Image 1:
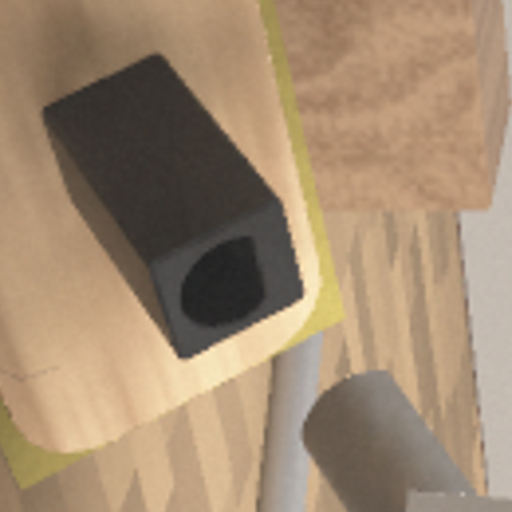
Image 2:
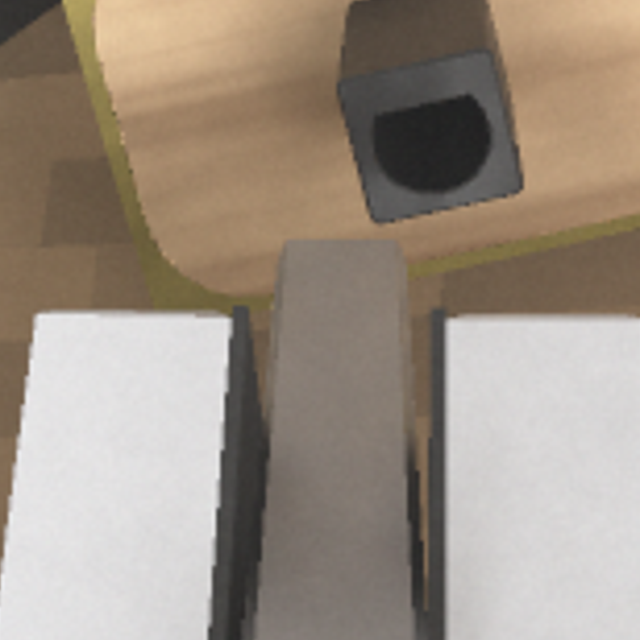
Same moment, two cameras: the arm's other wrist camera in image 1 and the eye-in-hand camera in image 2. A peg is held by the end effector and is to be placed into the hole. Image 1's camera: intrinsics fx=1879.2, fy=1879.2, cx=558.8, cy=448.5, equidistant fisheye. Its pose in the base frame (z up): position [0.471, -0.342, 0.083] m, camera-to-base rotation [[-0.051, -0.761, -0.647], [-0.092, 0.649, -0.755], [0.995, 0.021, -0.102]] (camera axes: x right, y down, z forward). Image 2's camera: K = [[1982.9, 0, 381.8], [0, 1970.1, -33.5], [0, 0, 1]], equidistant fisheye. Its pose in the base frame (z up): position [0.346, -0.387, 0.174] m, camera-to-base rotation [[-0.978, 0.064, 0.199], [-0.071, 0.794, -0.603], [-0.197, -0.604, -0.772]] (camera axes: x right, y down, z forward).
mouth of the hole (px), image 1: x=231, y=283
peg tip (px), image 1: x=351, y=411
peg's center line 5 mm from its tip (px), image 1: x=381, y=453
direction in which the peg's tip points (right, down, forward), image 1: [-0.52, -0.67, 0.53]
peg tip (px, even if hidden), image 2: x=341, y=270
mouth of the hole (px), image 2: x=430, y=138
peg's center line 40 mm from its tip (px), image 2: x=336, y=565
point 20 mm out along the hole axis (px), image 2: x=432, y=223
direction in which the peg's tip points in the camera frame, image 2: [-0.01, -0.26, 0.97]
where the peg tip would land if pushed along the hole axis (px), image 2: x=352, y=158
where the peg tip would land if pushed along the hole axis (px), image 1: x=214, y=232
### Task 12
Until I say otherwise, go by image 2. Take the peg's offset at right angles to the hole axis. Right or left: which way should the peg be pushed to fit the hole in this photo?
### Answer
It should be pushed to the right.
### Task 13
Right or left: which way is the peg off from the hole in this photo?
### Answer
It's off to the left.
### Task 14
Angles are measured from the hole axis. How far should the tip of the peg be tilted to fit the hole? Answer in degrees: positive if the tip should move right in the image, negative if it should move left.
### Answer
+2°
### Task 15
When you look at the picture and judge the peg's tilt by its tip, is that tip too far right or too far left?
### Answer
The tip is too far left.
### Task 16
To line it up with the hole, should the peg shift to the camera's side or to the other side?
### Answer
the camera's side
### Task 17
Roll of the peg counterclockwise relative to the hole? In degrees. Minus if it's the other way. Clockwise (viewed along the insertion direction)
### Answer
-14
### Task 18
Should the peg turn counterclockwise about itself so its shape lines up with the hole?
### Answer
yes
